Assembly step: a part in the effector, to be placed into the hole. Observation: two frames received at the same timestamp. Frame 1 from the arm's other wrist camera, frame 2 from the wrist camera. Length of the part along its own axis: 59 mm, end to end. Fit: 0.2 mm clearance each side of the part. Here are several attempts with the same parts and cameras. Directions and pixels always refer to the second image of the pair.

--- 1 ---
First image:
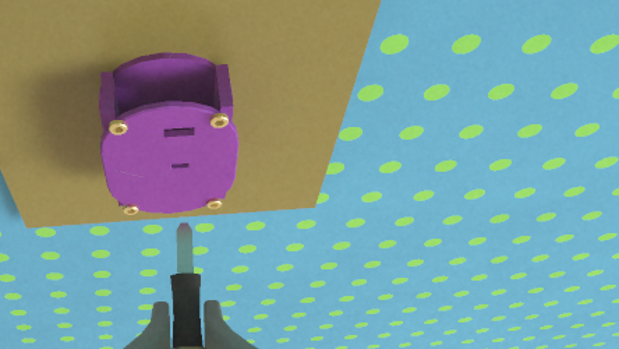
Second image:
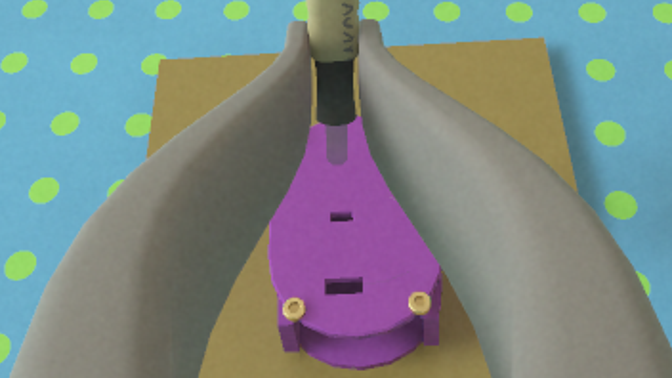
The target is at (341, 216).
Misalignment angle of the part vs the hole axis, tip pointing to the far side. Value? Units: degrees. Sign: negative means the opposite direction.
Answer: -4
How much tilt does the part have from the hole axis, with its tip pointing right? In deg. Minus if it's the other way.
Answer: -3
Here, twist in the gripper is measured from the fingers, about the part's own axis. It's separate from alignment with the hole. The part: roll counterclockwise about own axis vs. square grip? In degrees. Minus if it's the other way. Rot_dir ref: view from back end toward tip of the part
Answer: 0
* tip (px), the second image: (337, 164)
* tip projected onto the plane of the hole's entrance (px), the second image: (342, 204)

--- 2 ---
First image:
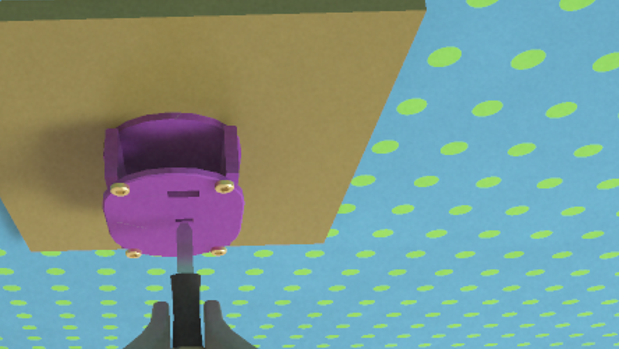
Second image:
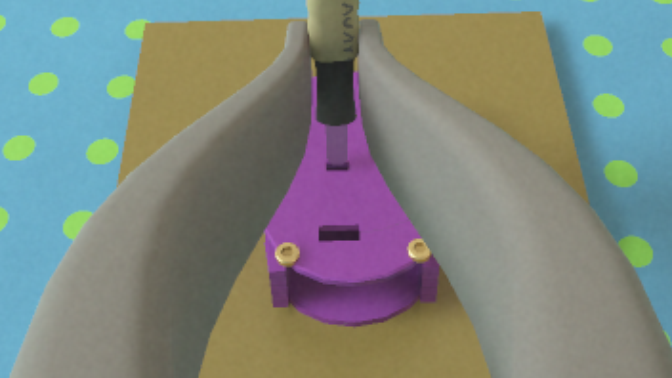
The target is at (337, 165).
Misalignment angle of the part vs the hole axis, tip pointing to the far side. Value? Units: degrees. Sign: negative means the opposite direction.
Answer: 0
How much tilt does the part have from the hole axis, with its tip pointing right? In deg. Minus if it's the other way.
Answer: 0
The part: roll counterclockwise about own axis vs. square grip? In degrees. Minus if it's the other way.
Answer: 0
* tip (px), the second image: (337, 164)
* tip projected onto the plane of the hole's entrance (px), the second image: (337, 165)

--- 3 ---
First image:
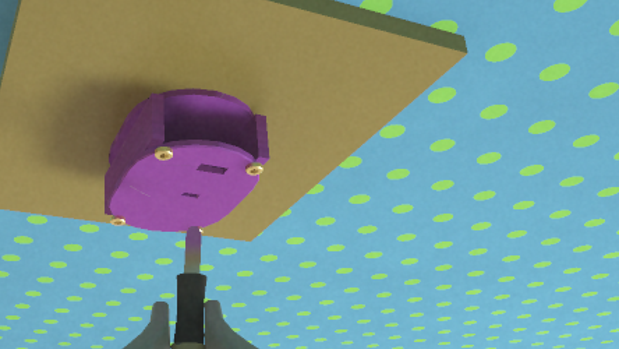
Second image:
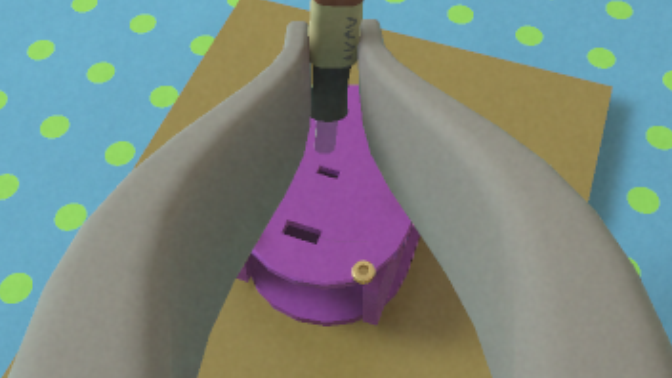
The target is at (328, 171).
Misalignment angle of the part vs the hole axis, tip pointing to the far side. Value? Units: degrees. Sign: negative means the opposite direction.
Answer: +6
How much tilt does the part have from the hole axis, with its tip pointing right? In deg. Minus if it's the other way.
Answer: -4
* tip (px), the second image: (324, 152)
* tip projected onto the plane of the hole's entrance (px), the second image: (325, 184)

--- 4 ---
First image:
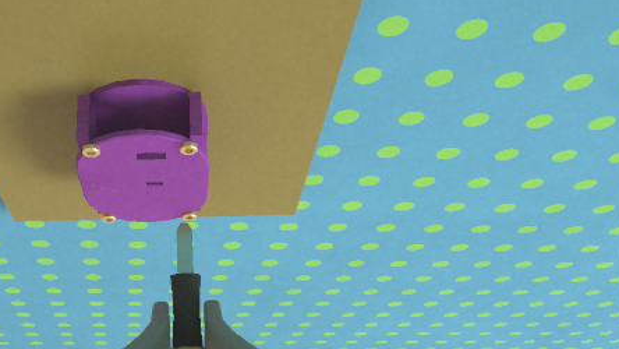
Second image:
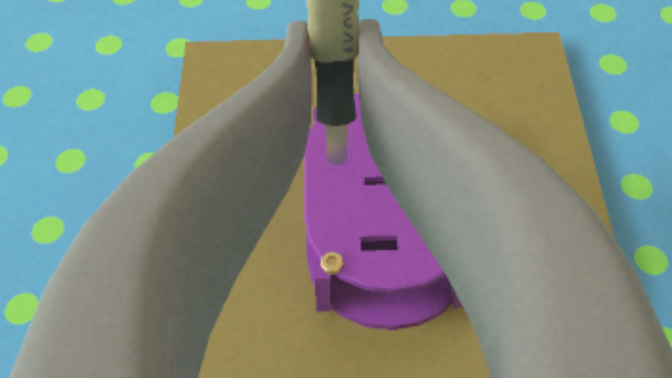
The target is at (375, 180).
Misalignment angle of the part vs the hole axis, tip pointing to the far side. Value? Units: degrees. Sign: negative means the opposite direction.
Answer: 0
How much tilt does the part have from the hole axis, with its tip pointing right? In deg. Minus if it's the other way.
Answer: 0
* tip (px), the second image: (337, 164)
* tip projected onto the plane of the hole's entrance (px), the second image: (338, 207)
